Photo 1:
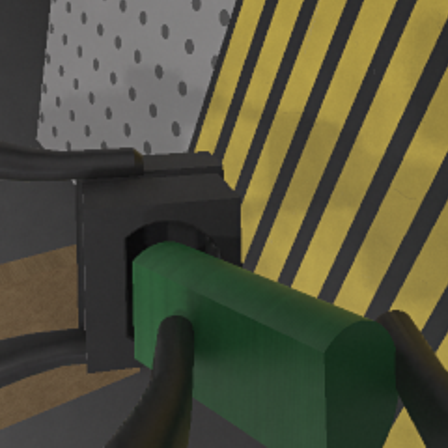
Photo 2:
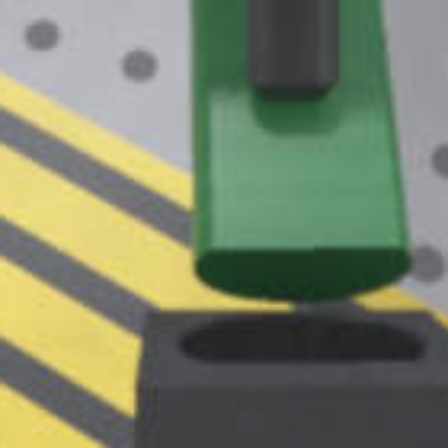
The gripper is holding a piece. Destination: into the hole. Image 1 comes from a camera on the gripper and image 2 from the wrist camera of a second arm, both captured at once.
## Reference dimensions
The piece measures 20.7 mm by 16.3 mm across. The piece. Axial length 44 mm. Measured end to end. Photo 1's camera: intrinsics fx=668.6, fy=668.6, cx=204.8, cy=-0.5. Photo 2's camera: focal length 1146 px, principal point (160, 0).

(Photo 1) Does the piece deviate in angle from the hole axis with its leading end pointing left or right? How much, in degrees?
28° left
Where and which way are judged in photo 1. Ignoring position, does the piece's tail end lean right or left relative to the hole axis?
right
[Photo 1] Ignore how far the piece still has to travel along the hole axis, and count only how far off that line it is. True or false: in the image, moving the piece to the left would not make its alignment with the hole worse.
False
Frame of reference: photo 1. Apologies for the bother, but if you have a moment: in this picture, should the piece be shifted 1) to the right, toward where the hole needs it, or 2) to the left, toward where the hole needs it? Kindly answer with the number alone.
1
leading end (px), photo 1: (160, 300)
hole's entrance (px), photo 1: (165, 283)
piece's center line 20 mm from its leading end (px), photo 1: (234, 339)
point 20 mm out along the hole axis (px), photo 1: (181, 330)
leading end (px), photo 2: (301, 269)
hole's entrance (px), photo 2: (300, 342)
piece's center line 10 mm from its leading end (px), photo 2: (295, 172)
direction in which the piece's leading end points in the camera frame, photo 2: [0.00, 0.84, -0.54]
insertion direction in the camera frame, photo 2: [0.01, 1.00, -0.06]
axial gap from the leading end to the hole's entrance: 7.2 mm
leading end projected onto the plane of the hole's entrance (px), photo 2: (303, 346)
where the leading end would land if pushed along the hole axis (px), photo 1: (155, 284)
